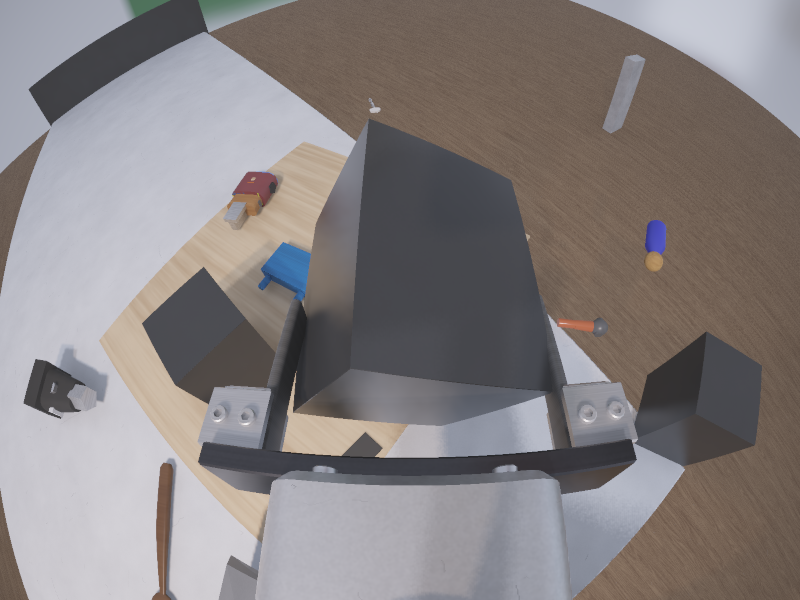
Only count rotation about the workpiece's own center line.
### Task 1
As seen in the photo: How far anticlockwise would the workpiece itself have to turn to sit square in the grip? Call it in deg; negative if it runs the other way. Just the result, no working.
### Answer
30
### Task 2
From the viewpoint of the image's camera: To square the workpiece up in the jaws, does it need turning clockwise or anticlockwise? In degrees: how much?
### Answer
anticlockwise, 30°
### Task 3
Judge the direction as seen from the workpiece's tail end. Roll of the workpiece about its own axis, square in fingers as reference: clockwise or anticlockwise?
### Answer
clockwise
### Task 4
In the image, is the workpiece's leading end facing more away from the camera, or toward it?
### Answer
away
